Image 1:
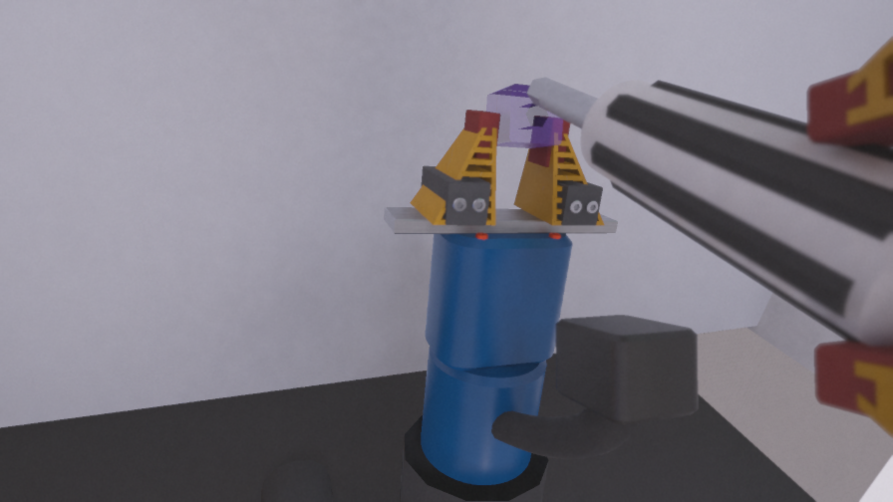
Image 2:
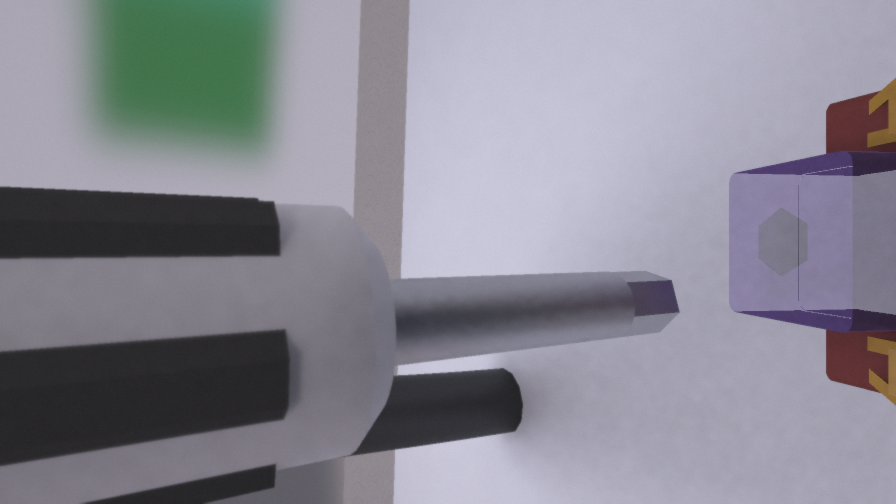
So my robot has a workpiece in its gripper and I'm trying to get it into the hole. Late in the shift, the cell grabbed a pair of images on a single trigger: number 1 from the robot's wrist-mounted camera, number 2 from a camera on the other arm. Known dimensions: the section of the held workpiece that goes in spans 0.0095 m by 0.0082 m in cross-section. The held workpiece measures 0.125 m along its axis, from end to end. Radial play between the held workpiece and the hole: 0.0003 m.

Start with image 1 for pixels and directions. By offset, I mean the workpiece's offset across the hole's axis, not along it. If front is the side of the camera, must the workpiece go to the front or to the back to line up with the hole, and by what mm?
To the back, 7 mm.

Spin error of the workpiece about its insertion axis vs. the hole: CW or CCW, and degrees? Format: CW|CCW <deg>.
CCW 16.1

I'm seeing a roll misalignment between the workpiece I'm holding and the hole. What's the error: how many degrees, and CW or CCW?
16.1° CCW

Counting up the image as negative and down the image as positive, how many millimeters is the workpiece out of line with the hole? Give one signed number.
-8 mm

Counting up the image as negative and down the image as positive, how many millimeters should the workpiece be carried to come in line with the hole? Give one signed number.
+8 mm

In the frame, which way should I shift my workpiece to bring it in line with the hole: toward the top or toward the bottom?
bottom

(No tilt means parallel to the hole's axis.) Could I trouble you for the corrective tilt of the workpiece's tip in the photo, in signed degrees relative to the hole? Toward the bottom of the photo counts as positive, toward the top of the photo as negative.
+19.9°

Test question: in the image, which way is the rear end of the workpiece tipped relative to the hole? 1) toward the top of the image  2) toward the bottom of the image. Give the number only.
2

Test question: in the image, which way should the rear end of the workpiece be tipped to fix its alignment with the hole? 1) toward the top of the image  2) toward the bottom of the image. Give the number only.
1
